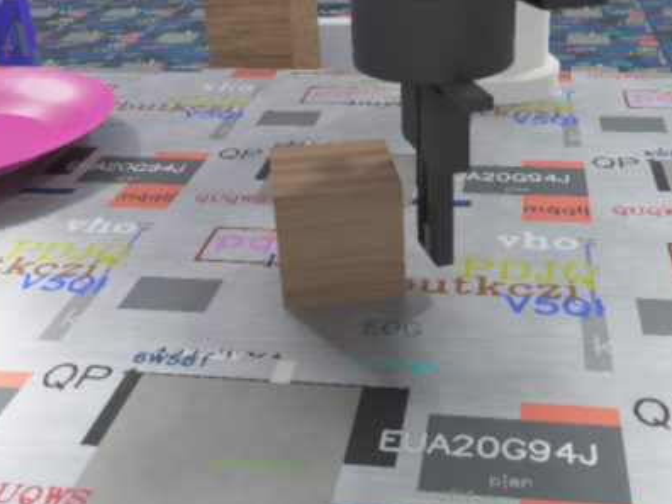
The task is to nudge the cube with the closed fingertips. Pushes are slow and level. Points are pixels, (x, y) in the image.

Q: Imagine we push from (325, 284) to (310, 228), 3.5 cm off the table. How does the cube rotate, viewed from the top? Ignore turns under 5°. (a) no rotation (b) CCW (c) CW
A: c

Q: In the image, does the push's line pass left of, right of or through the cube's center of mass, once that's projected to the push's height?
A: Left of it

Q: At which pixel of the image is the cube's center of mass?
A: (336, 220)

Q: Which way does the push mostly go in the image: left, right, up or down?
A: up
